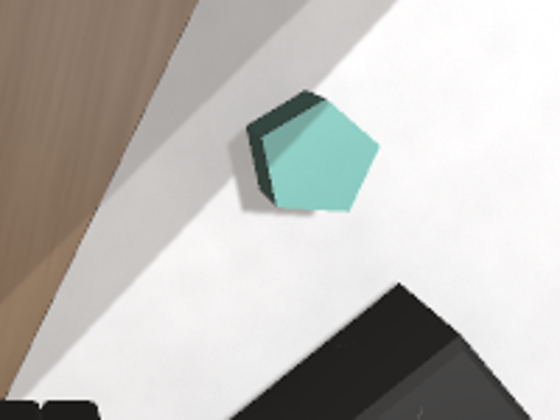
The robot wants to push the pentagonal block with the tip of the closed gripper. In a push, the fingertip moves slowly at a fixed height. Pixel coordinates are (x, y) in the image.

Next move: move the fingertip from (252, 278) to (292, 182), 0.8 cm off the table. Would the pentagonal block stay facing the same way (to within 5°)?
Yes.
